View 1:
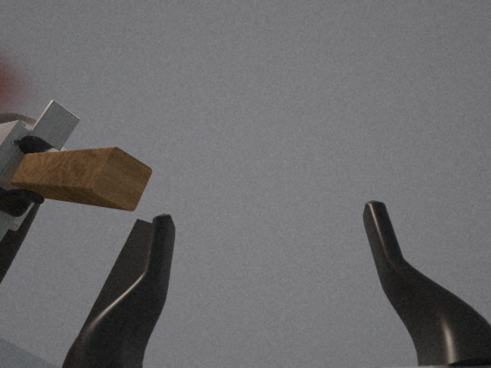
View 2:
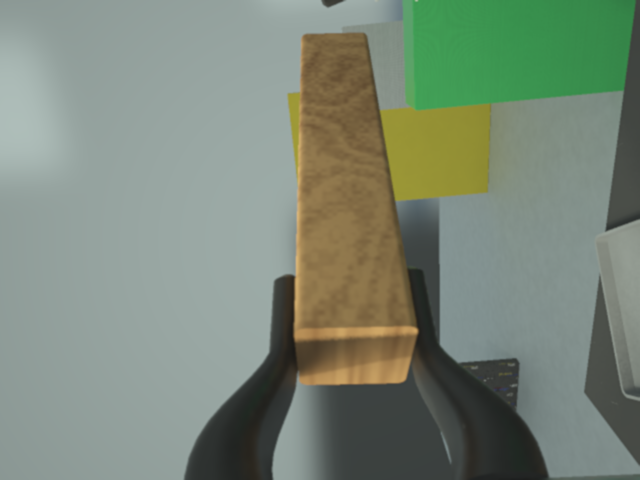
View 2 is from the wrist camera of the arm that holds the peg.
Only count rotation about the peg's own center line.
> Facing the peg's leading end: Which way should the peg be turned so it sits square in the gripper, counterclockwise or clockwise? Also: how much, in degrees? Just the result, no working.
clockwise, 3.9°
